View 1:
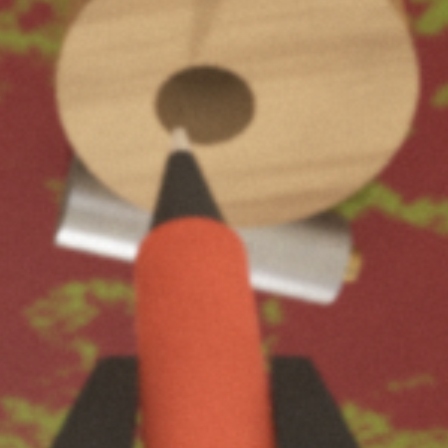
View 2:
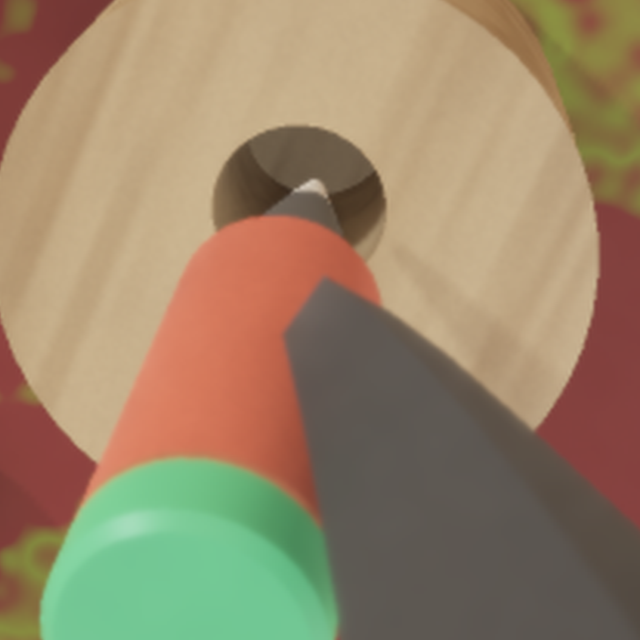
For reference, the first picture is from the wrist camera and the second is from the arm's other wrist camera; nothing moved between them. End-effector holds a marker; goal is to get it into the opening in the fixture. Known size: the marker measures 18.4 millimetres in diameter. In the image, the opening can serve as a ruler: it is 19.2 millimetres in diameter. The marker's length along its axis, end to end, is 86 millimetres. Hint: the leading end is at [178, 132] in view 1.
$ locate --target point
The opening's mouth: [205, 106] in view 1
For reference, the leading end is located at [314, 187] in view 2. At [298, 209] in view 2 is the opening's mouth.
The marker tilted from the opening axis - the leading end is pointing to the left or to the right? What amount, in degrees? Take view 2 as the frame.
Right, 1°

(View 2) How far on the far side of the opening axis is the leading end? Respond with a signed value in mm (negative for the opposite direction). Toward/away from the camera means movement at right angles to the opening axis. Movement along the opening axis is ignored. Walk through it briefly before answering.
View 2: leading end at [314, 187], opening at [298, 209]
View 1: leading end at [178, 132], opening at [205, 106]
Let g be the gap along the axis, d the offset away from view 2's camera, and s the offset to the right in view 2
s ≈ 1.2 mm
In view 2 it looks -2.6 mm out along the axis: 0.29 g + 0.96 d - 0.01 s = -2.6
In view 1 it looks 4.7 mm out along the axis: 0.61 g - 0.29 d - 0.74 s = 4.7
Solving: g = 6.9 mm, d = -4.8 mm
So: -4.8

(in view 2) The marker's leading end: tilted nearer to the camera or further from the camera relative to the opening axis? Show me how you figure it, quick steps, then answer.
If it were straight, the marker would be seen about 16° from end-on
It's seen about 20° from end-on
Its back end leans 20 - 16 = 4° further from the camera, so its leading end points nearer to the camera
So: Nearer

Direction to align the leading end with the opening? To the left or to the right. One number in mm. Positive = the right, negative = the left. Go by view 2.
-1.2
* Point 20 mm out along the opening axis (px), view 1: [205, 176]
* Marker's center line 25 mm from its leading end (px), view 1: [187, 224]
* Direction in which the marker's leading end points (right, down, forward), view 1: [-0.08, -0.63, 0.77]
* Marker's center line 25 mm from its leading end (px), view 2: [288, 277]
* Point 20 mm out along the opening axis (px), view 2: [285, 266]
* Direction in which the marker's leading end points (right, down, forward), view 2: [0.23, -0.35, 0.91]
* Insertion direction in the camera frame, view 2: [0.19, -0.29, 0.94]
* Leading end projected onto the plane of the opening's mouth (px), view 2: [318, 170]
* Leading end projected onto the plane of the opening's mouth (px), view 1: [178, 109]

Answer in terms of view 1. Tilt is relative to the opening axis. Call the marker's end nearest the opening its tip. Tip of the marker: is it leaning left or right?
Left.

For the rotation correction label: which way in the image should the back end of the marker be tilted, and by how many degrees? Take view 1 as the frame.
Left, 4°

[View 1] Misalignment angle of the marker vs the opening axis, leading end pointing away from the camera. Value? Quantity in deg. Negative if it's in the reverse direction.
0
